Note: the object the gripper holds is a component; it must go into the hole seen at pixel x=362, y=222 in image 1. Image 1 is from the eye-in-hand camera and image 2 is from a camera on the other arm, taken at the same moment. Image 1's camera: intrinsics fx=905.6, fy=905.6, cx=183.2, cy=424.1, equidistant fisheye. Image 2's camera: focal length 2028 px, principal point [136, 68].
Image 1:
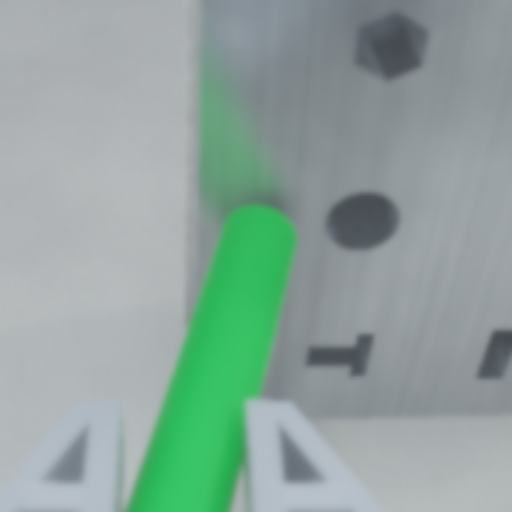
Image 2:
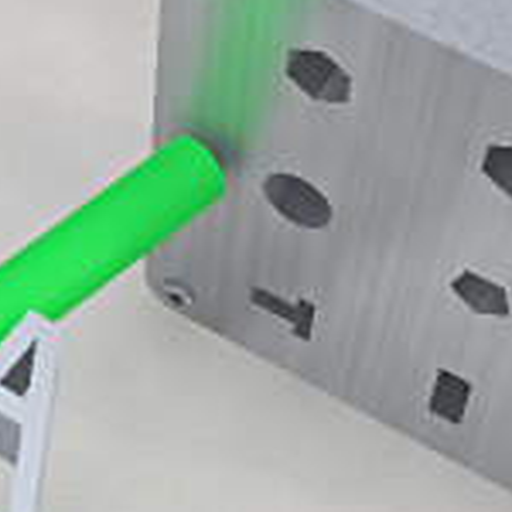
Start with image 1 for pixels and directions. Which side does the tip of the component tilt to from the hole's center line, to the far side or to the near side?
far side
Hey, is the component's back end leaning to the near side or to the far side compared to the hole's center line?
near side
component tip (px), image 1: [259, 236]
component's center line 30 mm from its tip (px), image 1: [202, 430]
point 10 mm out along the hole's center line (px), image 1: [378, 280]
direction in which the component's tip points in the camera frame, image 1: [0.23, -0.74, 0.63]
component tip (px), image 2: [198, 167]
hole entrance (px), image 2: [297, 201]
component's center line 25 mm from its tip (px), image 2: [35, 287]
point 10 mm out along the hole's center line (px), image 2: [254, 264]
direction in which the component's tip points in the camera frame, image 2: [0.72, -0.50, 0.47]
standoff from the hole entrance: 1.4 mm
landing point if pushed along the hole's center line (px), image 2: [204, 159]
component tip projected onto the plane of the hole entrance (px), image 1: [258, 228]
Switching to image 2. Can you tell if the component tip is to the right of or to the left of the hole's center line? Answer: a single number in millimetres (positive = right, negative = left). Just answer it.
-11.5
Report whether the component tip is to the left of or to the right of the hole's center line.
left
